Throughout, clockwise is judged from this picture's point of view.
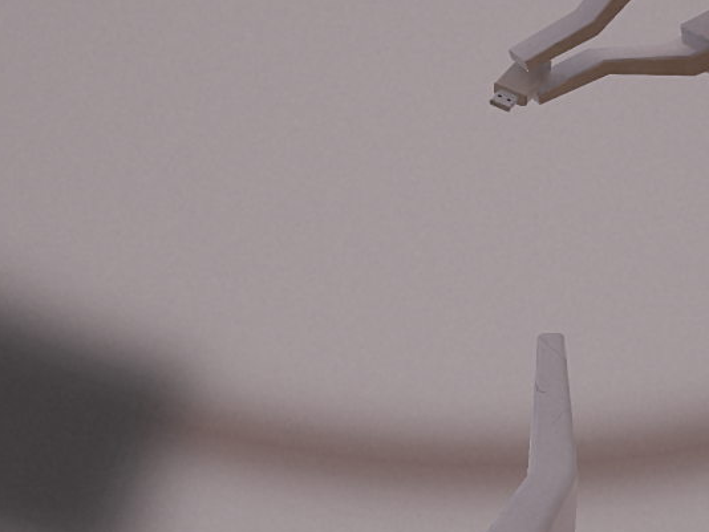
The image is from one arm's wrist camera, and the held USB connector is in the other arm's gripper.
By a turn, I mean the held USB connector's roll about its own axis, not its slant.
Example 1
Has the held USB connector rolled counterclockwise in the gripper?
no
